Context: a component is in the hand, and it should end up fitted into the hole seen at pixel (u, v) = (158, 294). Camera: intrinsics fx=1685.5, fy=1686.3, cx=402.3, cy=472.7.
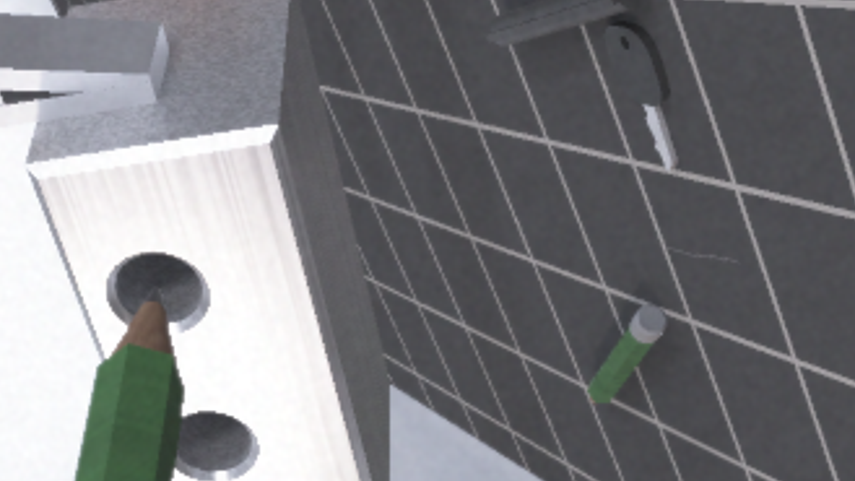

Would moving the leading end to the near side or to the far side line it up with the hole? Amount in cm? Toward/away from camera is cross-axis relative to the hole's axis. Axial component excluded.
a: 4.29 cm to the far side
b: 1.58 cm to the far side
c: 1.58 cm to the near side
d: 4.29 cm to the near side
b

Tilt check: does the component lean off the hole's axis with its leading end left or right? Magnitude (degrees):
Right, 0.2 deg

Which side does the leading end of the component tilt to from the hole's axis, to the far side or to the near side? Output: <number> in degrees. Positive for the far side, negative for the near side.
-1.0

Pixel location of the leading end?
(156, 290)

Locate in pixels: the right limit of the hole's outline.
(201, 302)

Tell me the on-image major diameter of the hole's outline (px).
89 px

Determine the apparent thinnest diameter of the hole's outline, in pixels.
69 px

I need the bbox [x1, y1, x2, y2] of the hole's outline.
[113, 258, 201, 329]

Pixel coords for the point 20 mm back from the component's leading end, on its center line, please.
(137, 404)

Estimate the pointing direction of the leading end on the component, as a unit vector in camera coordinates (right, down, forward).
[0.00, -0.70, 0.72]

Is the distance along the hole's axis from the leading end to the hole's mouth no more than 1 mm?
No

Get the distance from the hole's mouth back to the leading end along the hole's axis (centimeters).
1.97 cm

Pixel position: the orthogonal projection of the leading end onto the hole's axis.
(142, 391)

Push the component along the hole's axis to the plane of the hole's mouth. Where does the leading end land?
(171, 196)

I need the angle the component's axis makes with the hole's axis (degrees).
1.0 deg
